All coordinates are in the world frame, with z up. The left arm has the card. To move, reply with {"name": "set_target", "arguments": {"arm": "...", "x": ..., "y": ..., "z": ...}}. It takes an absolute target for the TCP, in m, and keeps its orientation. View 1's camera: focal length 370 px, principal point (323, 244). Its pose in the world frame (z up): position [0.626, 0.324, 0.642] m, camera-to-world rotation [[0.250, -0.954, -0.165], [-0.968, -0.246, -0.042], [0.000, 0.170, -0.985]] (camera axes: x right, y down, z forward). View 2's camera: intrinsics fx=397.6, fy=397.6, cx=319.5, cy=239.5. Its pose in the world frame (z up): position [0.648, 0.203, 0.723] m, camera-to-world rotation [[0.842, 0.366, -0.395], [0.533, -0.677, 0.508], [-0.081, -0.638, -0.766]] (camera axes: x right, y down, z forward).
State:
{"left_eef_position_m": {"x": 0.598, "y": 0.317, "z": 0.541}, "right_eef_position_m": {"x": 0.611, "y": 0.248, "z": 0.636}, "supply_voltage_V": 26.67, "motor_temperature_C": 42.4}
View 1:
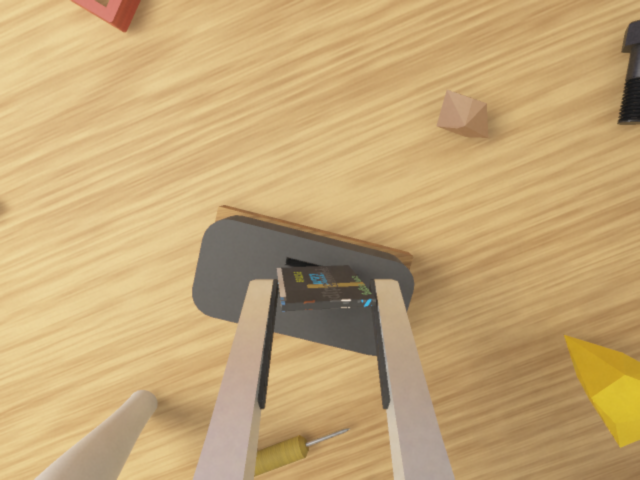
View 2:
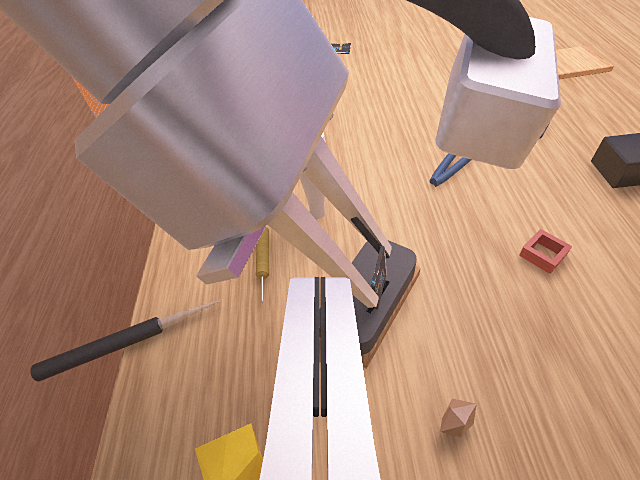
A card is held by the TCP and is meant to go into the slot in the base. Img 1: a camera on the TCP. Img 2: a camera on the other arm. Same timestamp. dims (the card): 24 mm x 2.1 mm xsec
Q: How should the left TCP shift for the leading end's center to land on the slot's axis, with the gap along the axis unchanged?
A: {"name": "set_target", "arguments": {"arm": "left", "x": 0.598, "y": 0.314, "z": 0.541}}

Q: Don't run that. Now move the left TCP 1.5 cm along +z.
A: {"name": "set_target", "arguments": {"arm": "left", "x": 0.598, "y": 0.317, "z": 0.556}}
